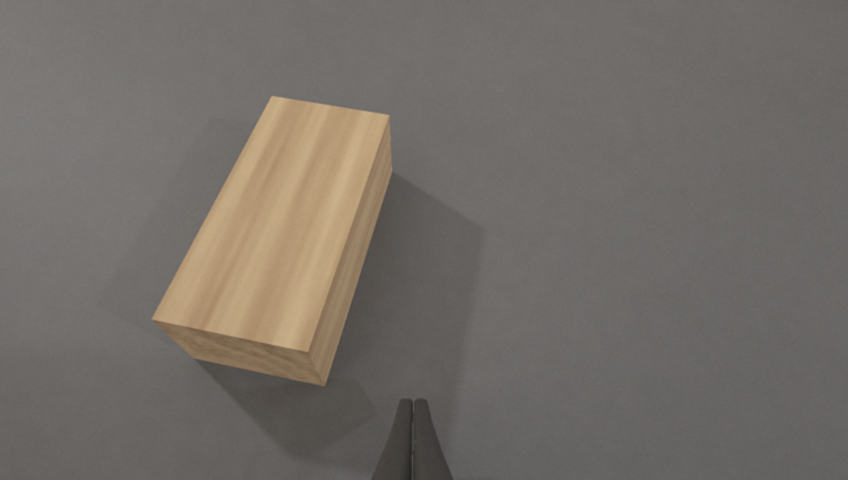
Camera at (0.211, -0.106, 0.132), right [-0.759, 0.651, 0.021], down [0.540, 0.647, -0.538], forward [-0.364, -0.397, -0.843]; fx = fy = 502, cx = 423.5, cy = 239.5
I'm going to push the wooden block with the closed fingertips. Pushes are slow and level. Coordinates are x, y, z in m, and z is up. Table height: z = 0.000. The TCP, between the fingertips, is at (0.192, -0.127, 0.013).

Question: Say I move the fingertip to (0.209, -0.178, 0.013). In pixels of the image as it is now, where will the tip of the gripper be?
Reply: (239, 303)

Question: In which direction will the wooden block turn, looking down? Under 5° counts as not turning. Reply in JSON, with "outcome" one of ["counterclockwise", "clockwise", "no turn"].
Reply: {"outcome": "clockwise"}
